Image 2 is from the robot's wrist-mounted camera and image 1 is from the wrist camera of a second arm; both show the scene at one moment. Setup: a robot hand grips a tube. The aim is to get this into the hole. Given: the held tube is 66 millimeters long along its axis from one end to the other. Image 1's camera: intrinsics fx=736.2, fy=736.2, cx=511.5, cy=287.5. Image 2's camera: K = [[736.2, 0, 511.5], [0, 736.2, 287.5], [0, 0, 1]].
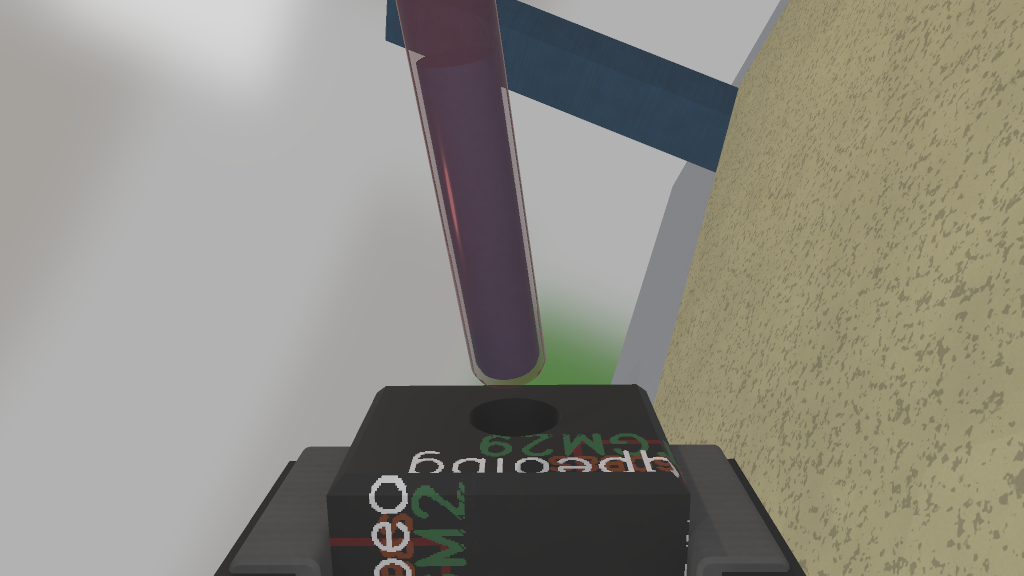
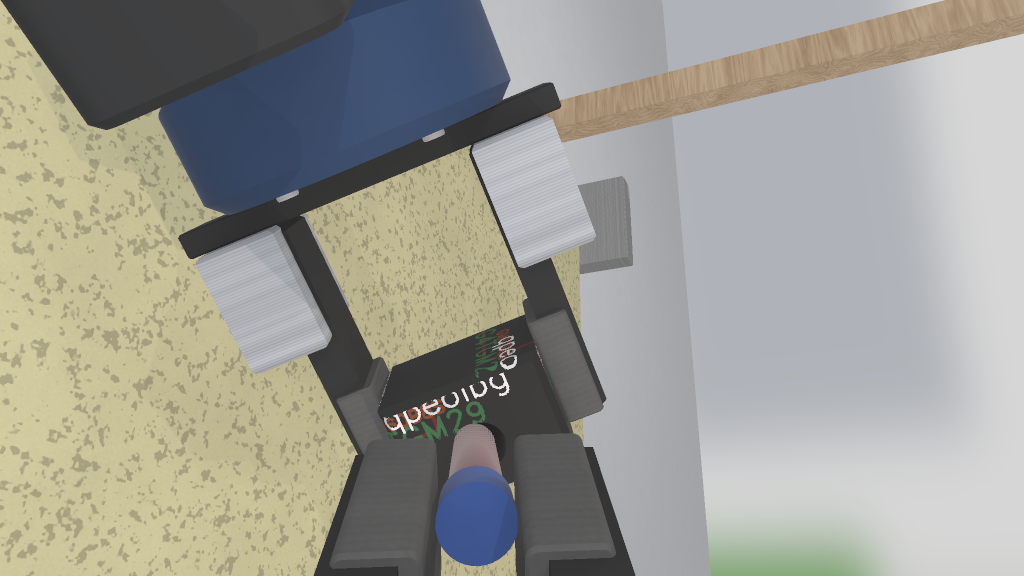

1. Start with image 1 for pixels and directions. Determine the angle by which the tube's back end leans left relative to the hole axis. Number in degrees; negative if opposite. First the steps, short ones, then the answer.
Tip at [509, 367]
30 mm back along its center line: [467, 125]
If it were straight, that would be at [506, 110]
The difference has a component of 36.6 px left
At about 9.53 px/mm, that's 36.6 / 9.53 = 3.8 mm
Its back end leans asin(3.8 / 30) = 7° that way, so its tip points right
=> 7
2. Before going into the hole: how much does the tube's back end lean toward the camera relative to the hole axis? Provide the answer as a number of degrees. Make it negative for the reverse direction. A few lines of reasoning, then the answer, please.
If it were straight, the tube would be seen about 70° from end-on
It's seen about 54° from end-on
Its back end leans 70 - 54 = 16° toward the camera, so its tip points away from the camera
=> 16
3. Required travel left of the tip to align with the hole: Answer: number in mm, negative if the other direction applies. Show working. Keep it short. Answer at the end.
Tip at [509, 367], hole at [514, 416]
Gap along the axis ≈ 8.6 mm
Pushed straight in, it lands at [510, 433]
Its miss has a component of 4.1 px left
Scale that way ≈ 7.92 px/mm
Offset = 4.1 / 7.92 = 0.5 mm
=> -0.5
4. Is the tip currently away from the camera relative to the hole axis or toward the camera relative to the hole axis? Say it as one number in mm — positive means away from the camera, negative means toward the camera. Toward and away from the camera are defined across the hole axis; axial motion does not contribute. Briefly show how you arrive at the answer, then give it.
Image 1: tip at [509, 367], hole at [514, 416]
Image 2: tip at [474, 443], hole at [481, 446]
Let g be the gap along the axis, d the offset away from image 1's camera, and s the offset to the right in image 1
s ≈ -0.5 mm
In image 1 it looks 5.8 mm out along the axis: 0.91 g + 0.41 d = 5.8
In image 2 it looks -0.5 mm out along the axis: 0.44 g + 0.83 d + 0.35 s = -0.5
Solving: g = 8.6 mm, d = -5.0 mm
=> -5.0
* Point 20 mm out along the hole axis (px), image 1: [512, 265]
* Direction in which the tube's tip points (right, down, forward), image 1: [0.14, 0.86, 0.50]
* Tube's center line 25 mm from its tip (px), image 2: [475, 464]
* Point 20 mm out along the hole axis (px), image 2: [481, 489]
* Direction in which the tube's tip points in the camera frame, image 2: [-0.06, 0.05, 1.00]
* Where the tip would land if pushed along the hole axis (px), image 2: [474, 427]
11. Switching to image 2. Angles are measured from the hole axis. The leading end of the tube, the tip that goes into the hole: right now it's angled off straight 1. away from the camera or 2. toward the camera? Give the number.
1
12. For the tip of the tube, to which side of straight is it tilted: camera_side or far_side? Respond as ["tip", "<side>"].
["tip", "far_side"]
